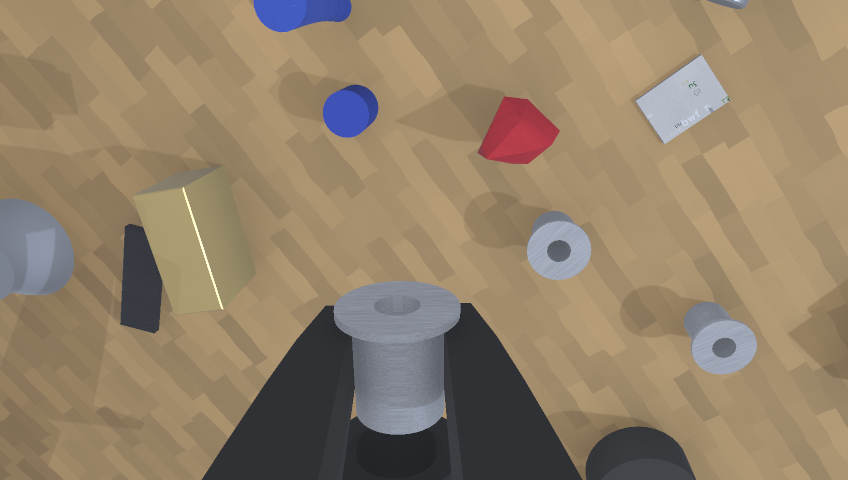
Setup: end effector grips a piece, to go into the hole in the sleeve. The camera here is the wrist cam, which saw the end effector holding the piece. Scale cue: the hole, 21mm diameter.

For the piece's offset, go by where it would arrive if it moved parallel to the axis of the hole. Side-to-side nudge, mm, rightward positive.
-1 mm
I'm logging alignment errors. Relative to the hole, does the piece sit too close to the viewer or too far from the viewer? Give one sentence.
It sits too close to the viewer.
